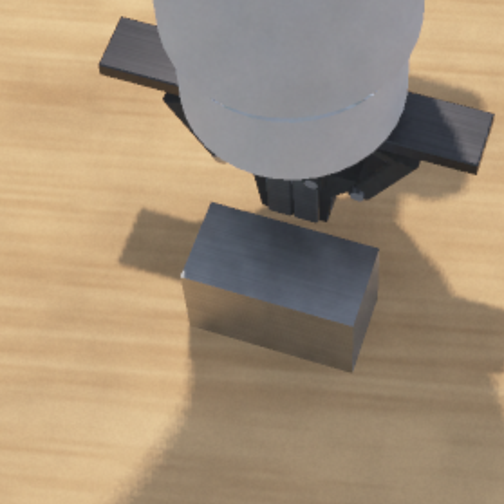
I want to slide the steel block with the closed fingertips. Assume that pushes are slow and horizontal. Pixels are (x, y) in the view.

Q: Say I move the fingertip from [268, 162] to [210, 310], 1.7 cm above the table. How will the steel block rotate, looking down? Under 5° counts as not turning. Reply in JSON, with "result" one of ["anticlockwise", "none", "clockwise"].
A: {"result": "anticlockwise"}

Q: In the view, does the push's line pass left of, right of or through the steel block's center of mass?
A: Left of it

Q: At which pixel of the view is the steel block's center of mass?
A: [282, 288]
